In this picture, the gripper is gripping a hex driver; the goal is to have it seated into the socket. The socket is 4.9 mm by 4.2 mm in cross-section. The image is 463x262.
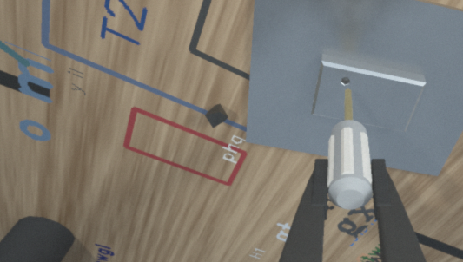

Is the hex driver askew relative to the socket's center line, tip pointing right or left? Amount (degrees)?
left, 1°

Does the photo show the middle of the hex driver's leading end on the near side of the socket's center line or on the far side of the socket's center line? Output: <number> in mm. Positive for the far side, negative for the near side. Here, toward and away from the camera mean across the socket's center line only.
-0.2

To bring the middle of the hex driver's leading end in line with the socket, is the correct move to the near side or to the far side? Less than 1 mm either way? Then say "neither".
neither

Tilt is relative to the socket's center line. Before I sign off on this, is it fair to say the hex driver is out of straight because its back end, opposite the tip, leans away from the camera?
No

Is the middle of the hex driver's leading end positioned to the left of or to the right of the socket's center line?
right

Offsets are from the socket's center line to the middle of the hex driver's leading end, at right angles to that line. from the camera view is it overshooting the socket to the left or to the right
to the right

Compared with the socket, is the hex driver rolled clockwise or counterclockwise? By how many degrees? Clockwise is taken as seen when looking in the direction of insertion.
Can't tell exactly from this view: somewhere between 2° counterclockwise and 38° counterclockwise. A closer look or another angle would help.
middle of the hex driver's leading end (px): (347, 91)
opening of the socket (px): (345, 81)
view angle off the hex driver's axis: 27°
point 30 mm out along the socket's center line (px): (344, 112)
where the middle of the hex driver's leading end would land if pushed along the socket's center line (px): (348, 81)
